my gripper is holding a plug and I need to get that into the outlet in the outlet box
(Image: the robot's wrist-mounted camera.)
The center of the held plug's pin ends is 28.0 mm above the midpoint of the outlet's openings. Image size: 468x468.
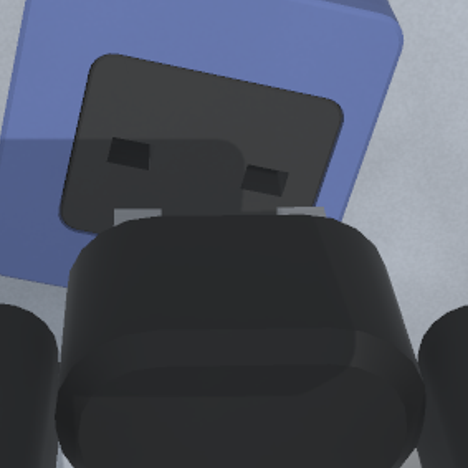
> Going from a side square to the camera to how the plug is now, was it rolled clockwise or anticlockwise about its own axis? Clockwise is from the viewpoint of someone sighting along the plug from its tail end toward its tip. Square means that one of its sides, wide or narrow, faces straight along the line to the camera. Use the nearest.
Clockwise

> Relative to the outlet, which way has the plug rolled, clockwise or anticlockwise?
Anticlockwise

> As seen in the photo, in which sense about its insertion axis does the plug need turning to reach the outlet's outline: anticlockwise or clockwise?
clockwise

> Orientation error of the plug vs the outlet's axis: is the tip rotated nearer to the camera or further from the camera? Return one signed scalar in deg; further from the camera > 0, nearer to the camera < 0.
0

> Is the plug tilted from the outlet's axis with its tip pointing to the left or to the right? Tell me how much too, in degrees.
Left, 1 deg

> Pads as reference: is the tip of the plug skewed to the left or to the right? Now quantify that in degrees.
Left, 1 deg

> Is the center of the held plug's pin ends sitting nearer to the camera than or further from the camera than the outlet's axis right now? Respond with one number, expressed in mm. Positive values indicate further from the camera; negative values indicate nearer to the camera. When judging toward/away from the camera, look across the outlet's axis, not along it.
-7.1

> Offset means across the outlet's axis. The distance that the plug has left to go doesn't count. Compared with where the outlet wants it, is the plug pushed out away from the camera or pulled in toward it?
Pulled in

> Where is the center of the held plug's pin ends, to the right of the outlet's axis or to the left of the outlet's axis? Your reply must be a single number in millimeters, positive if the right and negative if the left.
+2.4

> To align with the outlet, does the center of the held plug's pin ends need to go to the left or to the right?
Left

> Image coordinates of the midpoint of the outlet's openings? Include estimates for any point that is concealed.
(198, 167)

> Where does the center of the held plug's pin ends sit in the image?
(218, 218)

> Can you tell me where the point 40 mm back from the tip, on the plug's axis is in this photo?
(240, 412)

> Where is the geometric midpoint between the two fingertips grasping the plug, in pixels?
(237, 381)

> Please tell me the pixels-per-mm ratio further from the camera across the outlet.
5.5

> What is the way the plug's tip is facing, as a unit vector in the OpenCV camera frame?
[-0.02, -0.48, 0.88]

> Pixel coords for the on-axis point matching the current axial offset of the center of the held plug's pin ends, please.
(204, 263)

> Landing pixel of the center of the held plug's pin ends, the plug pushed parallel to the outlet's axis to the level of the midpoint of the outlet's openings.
(210, 126)
